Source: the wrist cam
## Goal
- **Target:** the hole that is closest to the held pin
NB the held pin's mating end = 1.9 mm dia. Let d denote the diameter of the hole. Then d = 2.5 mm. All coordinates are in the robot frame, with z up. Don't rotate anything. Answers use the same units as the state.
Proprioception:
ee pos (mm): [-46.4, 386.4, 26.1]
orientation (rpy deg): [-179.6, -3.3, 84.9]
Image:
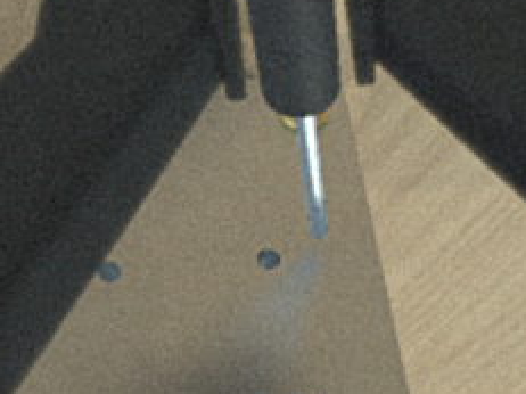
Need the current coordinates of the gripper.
[-46.4, 386.4, 26.1]

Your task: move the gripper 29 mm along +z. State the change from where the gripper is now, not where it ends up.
[0.0, 0.0, 29.0]

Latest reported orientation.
[-179.6, -3.3, 84.9]
